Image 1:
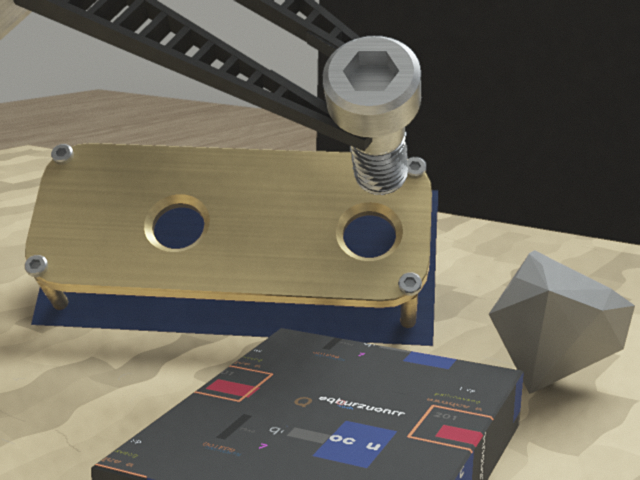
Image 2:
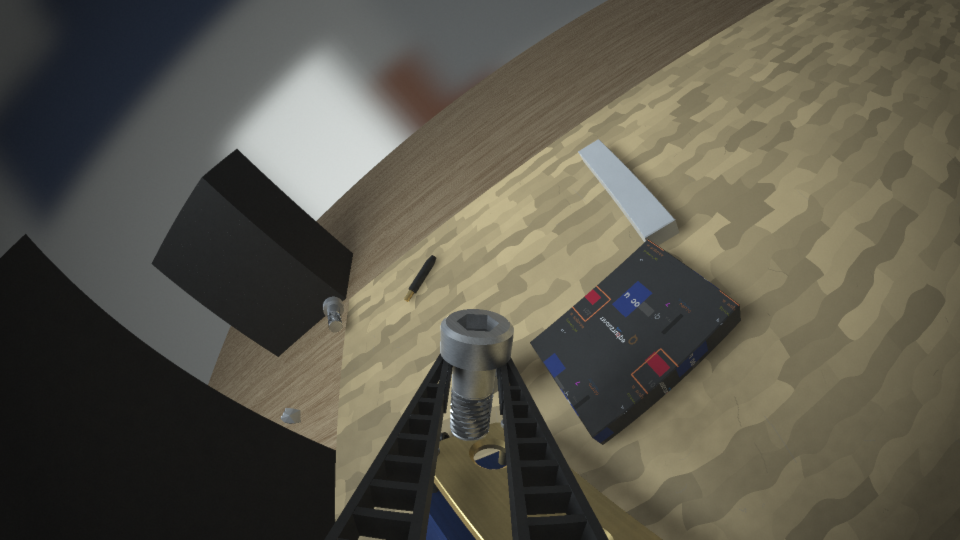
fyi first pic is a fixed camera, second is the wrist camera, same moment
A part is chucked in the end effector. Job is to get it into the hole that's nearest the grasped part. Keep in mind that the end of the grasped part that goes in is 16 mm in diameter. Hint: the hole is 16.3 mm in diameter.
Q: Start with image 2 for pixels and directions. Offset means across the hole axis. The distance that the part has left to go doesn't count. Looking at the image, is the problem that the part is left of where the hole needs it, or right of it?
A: It's left of it.

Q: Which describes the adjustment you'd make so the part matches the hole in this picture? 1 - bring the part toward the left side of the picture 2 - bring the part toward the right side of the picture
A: 2

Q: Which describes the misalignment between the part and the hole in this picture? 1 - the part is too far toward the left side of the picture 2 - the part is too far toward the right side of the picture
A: 1

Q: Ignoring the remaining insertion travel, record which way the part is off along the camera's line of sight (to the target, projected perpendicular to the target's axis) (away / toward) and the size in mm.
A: Toward, 3.5 mm

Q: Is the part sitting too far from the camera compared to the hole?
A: No

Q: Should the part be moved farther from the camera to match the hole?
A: Yes

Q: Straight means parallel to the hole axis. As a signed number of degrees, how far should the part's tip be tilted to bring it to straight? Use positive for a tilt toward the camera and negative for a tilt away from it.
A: +2°

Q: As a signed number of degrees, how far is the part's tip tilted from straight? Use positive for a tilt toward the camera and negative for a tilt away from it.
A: -2°

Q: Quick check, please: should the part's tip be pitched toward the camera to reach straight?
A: Yes
